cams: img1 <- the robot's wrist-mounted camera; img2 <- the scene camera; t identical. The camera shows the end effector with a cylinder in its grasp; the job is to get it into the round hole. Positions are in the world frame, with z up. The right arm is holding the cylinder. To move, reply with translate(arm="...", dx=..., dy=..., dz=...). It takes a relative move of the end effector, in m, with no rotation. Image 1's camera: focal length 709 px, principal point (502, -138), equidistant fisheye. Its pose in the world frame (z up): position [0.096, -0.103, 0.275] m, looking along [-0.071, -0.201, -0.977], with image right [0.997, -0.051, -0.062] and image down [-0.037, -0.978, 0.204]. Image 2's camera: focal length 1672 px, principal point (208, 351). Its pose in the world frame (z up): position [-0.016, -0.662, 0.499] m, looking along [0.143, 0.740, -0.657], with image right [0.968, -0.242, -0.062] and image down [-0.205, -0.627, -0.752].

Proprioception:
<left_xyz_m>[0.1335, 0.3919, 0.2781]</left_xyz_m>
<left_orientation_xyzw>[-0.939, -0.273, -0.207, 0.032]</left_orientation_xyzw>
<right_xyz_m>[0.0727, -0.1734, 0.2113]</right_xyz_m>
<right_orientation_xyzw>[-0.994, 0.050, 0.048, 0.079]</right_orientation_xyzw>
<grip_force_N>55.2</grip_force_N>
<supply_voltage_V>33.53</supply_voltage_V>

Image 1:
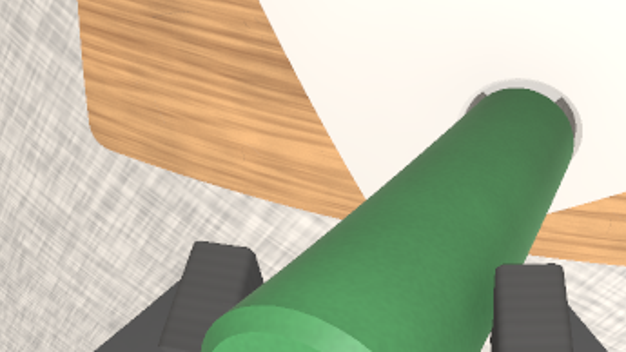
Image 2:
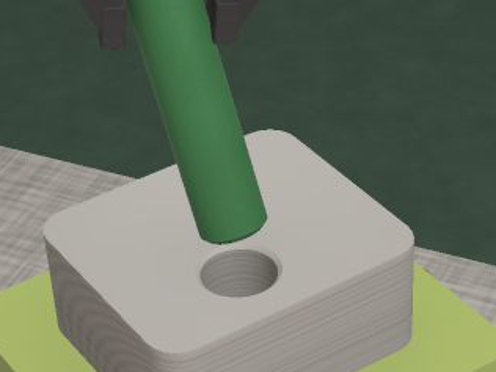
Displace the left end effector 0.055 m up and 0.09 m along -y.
translate(arm="left", dx=0.0000, dy=-0.0900, dz=0.0550)

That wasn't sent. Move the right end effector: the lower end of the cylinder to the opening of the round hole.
translate(arm="right", dx=-0.0010, dy=-0.0066, dz=-0.0126)
